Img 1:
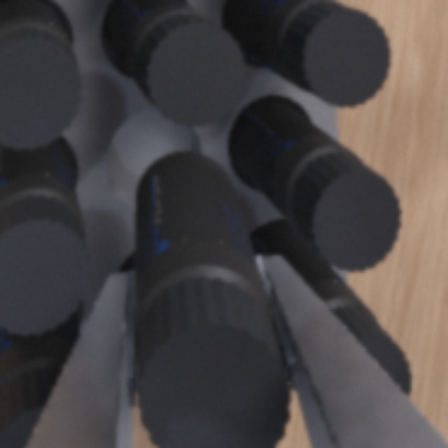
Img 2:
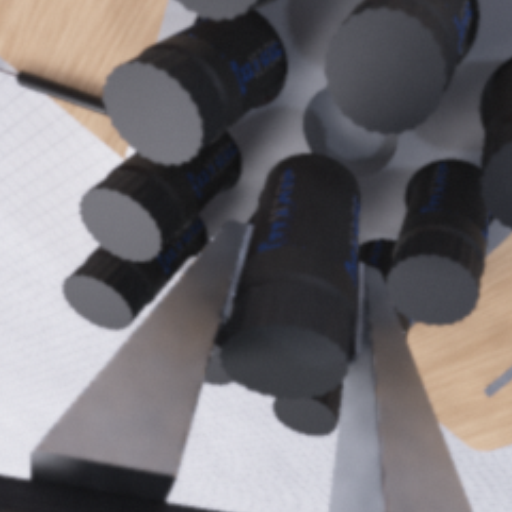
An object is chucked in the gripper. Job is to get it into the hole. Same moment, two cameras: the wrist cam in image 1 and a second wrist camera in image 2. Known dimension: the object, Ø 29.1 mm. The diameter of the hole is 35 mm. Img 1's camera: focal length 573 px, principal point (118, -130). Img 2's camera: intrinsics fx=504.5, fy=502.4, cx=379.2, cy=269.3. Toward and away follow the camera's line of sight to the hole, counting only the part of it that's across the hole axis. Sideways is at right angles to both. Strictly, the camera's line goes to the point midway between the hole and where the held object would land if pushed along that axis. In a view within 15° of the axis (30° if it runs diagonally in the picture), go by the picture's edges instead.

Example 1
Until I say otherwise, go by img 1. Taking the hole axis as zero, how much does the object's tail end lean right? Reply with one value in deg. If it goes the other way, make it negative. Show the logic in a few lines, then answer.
Leading end at (184, 197)
50 mm back along its center line: (204, 335)
If it were straight, that would be at (259, 320)
The difference has a component of 55.6 px left
At about 5.07 px/mm, that's 55.6 / 5.07 = 11.0 mm
Its tail end leans asin(11.0 / 50) = 13° that way, so its leading end points right
=> -13

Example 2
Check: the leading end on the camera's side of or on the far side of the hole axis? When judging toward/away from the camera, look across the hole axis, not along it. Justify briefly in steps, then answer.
Img 1: leading end at (184, 197), hole at (155, 159)
Img 2: leading end at (313, 190), hole at (349, 133)
Let g be the gap along the axis, d the offset away from img 1's camera, and s the offset to the right in img 1
s ≈ 2.0 mm
In img 1 it looks 12.8 mm out along the axis: 0.46 g + 0.89 d - 0.01 s = 12.8
In img 2 it looks 20.6 mm out along the axis: 0.47 g - 0.77 d + 0.42 s = 20.6
Solving: g = 35.5 mm, d = -4.0 mm
=> Camera's side
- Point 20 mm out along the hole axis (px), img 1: (171, 187)
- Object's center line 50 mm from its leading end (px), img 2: (293, 314)
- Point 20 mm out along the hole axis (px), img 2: (333, 158)
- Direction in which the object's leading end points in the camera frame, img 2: [0.00, -0.70, 0.72]
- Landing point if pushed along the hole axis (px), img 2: (344, 142)
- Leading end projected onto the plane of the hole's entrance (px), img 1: (154, 146)
